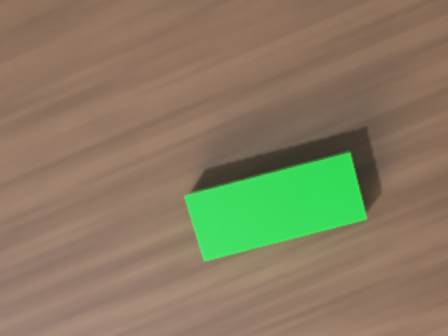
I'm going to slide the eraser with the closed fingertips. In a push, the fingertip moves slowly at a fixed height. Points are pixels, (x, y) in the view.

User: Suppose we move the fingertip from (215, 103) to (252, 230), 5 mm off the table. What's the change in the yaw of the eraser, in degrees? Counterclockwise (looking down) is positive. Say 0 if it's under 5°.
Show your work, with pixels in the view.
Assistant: In the view, it goes mostly down.
The center of mass is at (277, 205).
The push's line passes left of the center of mass.
Pushing down, left of the center of mass, turns it counterclockwise.
Answer: 41
